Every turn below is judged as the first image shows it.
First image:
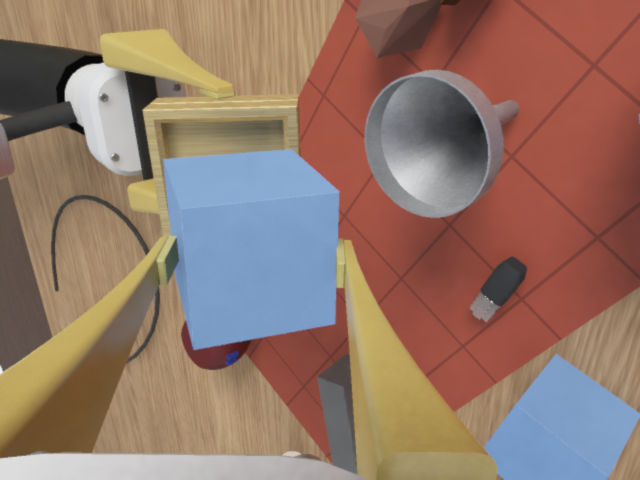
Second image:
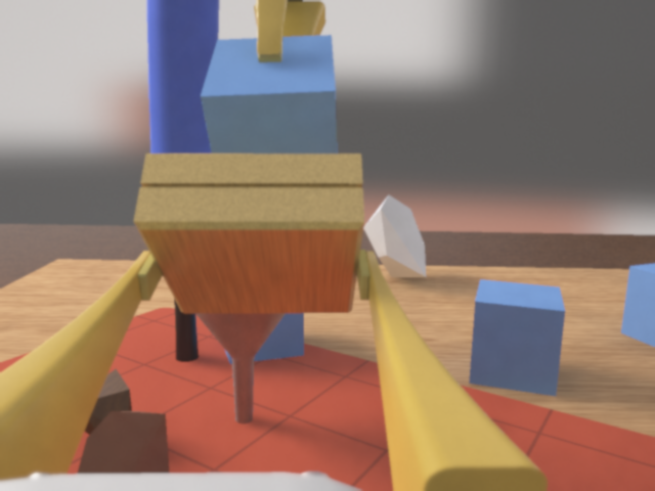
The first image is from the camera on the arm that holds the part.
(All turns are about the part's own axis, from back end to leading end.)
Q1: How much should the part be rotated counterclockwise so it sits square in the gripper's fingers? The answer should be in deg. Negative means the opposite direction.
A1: 0
